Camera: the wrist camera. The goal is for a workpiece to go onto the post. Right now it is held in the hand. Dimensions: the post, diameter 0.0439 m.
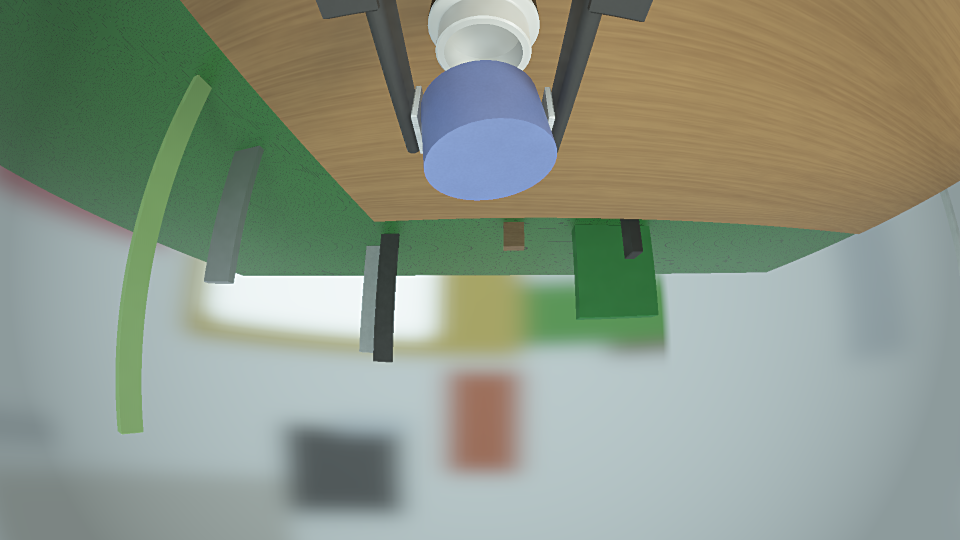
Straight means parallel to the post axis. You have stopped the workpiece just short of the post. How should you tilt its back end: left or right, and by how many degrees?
Left, 8.1°

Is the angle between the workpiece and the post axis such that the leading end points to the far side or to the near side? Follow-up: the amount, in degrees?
Far side, 5.7°

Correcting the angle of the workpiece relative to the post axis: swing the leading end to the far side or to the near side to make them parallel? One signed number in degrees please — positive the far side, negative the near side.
-5.7

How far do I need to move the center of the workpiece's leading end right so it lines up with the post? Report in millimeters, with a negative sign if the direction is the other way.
1.3

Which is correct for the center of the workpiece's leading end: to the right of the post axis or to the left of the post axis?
Left

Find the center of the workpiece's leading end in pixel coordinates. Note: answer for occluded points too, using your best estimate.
[479, 106]

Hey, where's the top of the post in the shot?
[483, 54]

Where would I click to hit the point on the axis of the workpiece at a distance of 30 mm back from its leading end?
[491, 163]

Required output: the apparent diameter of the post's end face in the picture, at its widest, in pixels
92 px

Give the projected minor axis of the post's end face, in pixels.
66 px

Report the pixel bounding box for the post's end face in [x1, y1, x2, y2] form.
[437, 18, 529, 84]

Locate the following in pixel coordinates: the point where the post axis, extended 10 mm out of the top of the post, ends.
[483, 67]

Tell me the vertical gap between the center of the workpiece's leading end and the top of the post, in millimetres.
33.5 mm

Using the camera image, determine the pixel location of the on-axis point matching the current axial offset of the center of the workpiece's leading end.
[483, 106]

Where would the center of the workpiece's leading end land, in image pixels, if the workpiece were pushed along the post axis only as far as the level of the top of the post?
[480, 53]
